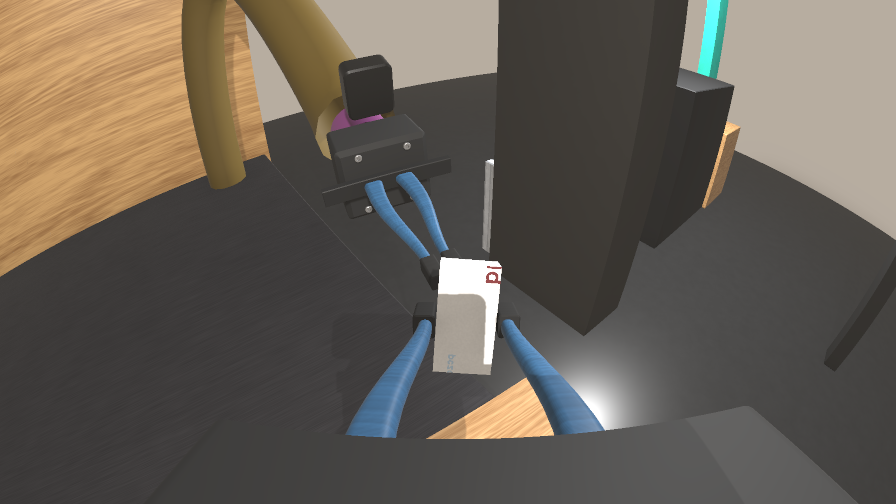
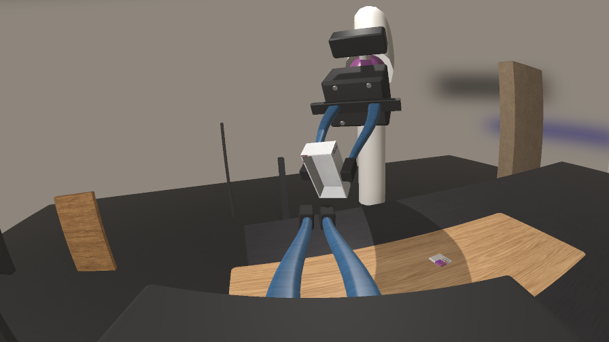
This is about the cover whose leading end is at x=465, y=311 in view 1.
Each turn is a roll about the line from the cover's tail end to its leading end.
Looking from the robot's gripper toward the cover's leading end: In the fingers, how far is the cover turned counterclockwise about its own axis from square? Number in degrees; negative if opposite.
-4
